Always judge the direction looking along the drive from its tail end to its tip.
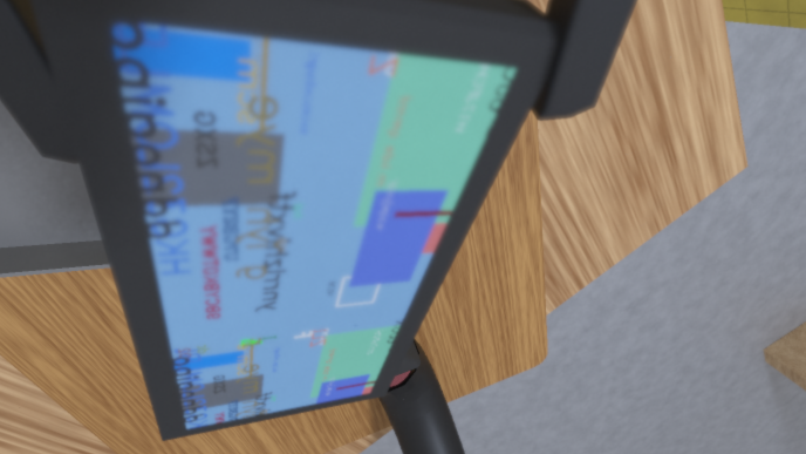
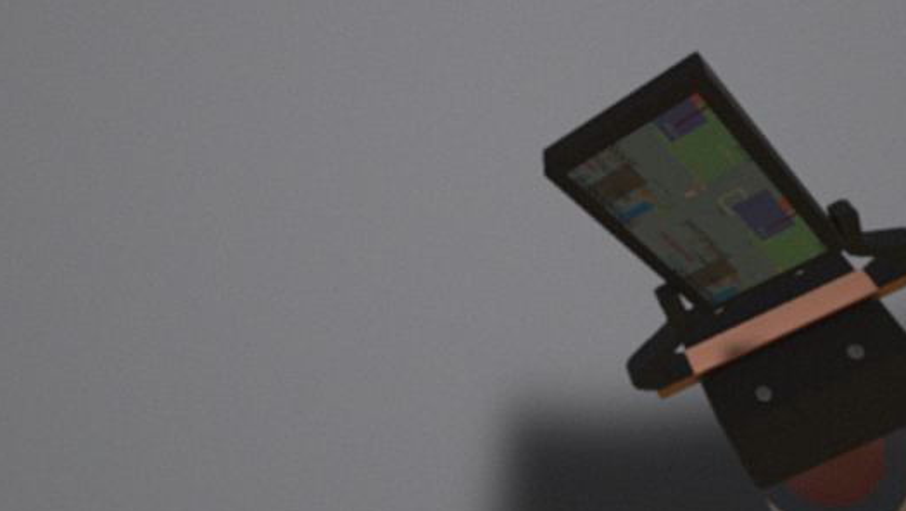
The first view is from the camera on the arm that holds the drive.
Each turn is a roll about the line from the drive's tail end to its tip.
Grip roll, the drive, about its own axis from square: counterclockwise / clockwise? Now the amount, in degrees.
counterclockwise, 11 degrees
